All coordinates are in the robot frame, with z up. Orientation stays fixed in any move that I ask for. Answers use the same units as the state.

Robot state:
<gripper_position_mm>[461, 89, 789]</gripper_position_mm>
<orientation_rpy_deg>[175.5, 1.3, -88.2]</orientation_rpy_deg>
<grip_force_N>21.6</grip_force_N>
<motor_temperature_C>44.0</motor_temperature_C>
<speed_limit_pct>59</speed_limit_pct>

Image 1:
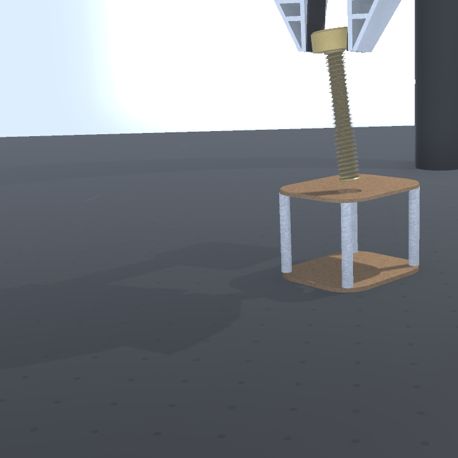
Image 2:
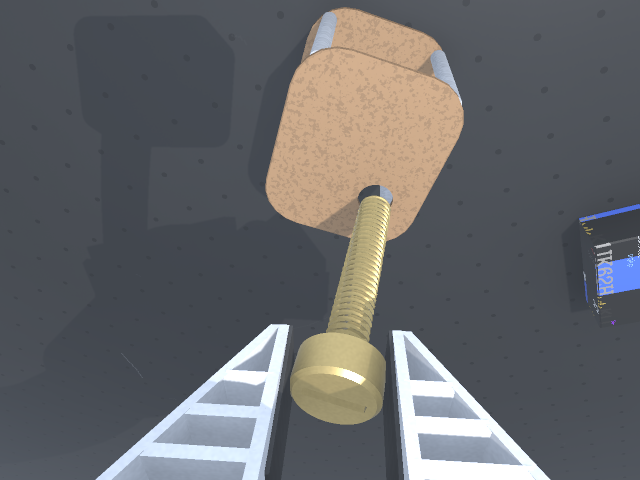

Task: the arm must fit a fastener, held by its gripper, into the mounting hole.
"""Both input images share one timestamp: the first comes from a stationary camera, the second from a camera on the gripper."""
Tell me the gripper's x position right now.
461
